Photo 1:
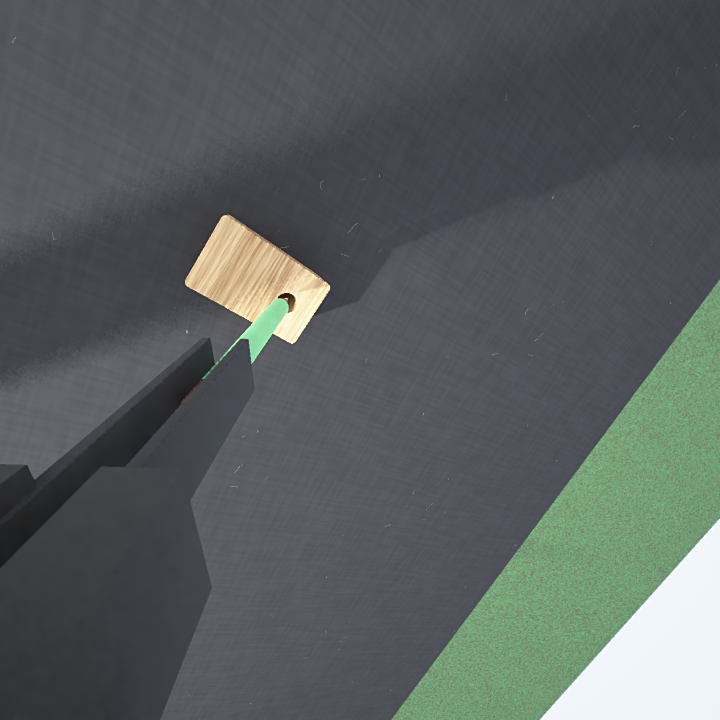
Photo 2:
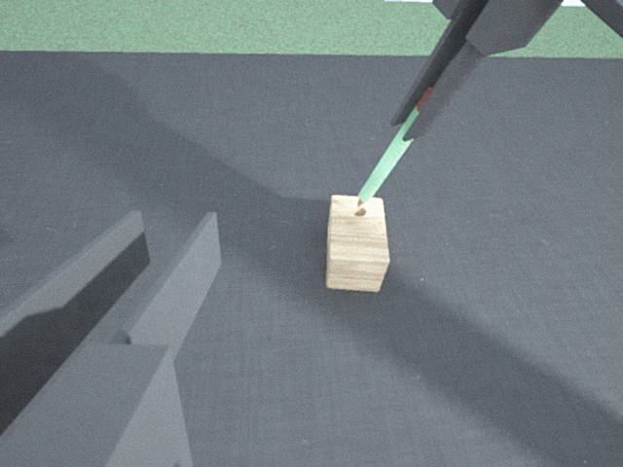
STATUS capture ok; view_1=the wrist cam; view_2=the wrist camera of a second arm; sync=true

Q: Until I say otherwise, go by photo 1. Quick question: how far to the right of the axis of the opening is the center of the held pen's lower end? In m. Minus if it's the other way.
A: -0.0006

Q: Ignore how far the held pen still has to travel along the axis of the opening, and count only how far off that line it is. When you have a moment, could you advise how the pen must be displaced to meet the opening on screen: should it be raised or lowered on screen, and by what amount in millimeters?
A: Lowered, 4.5 mm

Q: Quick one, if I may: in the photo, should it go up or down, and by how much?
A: Down, 4.5 mm

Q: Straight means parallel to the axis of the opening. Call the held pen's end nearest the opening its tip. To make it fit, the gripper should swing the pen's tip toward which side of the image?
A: Left

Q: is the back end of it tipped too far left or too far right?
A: left
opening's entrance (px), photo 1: [286, 303]
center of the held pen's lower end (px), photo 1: [286, 298]
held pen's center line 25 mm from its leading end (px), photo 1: [277, 309]
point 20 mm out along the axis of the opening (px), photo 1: [290, 311]
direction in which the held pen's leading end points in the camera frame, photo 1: [0.01, -0.42, 0.91]
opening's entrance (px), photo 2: [359, 210]
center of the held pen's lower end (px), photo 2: [356, 208]
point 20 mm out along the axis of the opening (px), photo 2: [362, 194]
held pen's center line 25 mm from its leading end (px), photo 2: [367, 192]
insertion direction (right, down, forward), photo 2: [-0.05, 0.67, 0.74]
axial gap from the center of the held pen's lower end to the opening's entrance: 0.0063 m
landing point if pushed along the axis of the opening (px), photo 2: [355, 213]
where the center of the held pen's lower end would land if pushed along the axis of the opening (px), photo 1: [285, 296]
